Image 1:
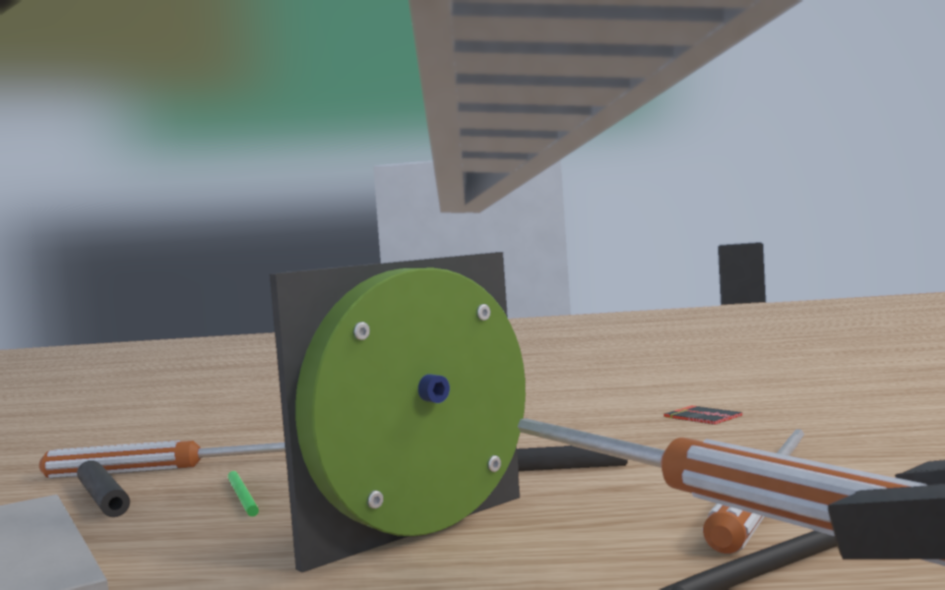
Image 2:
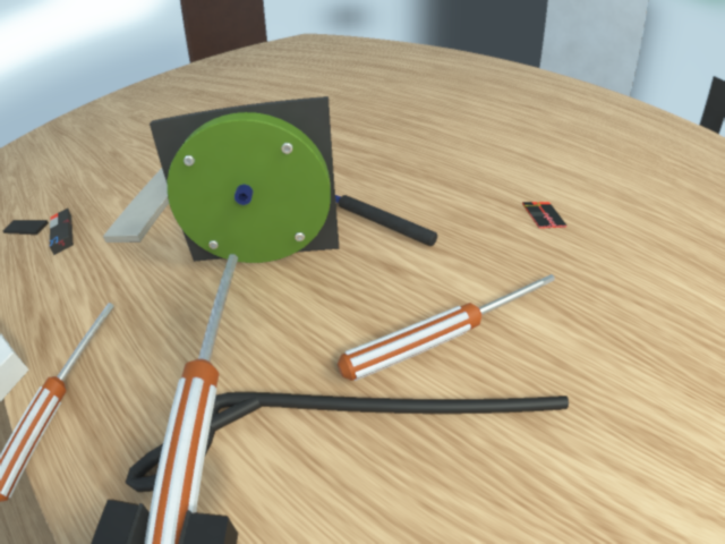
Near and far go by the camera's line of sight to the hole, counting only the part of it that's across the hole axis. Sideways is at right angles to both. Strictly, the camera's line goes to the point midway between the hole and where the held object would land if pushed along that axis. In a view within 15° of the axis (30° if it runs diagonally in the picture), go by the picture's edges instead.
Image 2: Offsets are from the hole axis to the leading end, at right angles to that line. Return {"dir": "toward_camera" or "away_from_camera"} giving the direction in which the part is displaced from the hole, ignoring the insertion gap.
{"dir": "away_from_camera"}
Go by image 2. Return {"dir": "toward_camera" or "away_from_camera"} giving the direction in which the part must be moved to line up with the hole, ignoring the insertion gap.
{"dir": "toward_camera"}
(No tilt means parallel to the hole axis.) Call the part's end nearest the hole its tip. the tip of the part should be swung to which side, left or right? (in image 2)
left
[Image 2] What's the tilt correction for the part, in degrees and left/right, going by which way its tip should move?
3° left
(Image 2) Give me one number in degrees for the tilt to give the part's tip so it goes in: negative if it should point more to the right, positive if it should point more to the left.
+3°
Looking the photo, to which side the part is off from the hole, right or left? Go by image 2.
Right
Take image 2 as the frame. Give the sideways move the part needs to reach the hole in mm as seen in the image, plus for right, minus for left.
-3.1 mm
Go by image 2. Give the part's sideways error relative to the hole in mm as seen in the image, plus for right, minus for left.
+3.1 mm
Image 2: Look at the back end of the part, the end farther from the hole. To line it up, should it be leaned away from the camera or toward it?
Toward it
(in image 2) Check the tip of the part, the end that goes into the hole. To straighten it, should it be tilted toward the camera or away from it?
Away from it
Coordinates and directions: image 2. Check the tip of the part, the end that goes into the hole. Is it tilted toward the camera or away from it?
Toward the camera
